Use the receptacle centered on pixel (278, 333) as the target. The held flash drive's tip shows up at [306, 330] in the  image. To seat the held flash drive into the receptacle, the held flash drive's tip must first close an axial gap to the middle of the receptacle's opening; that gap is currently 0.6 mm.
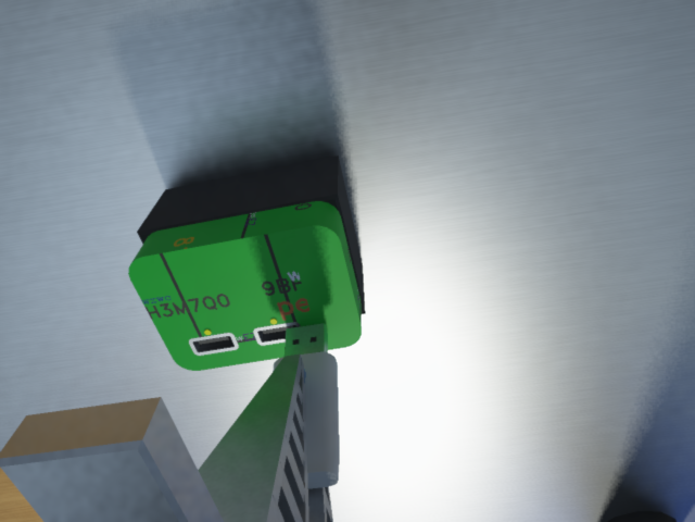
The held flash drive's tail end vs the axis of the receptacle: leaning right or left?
right
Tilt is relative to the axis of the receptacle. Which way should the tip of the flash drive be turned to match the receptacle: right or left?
Right
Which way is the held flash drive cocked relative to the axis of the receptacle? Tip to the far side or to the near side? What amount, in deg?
near side, 10°
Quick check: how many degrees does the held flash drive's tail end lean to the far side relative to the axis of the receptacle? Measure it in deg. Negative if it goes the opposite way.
10
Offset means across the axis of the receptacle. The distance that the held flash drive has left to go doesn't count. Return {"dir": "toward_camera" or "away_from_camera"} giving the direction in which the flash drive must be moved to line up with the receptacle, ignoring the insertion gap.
{"dir": "away_from_camera"}
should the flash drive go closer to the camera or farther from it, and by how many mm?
farther from the camera, 3.2 mm
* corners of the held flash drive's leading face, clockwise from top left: [285, 328], [324, 322], [327, 331], [289, 337]
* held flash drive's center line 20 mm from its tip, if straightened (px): [302, 379]
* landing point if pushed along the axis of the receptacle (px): [307, 328]
